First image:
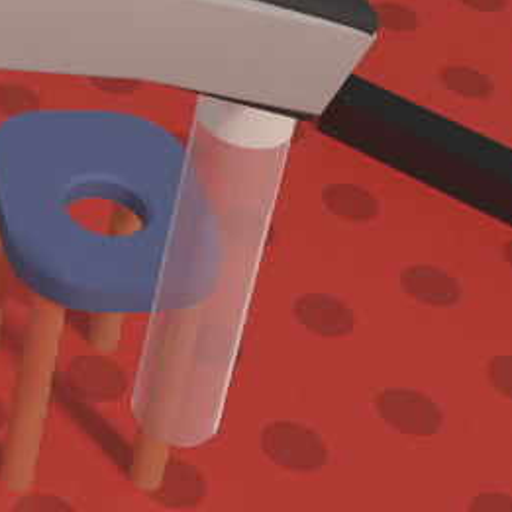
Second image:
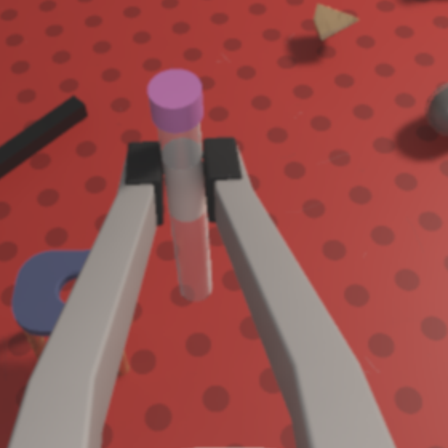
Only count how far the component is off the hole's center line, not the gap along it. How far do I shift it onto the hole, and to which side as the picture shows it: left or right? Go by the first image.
14.5 mm to the left
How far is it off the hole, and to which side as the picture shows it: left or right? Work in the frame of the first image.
14.5 mm to the right
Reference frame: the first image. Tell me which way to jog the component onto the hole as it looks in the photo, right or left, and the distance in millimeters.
Left, 14.5 millimeters
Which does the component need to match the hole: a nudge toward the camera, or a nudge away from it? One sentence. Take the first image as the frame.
It needs a nudge away from the camera.
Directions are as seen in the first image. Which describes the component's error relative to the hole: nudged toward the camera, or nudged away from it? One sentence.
It's nudged toward the camera.
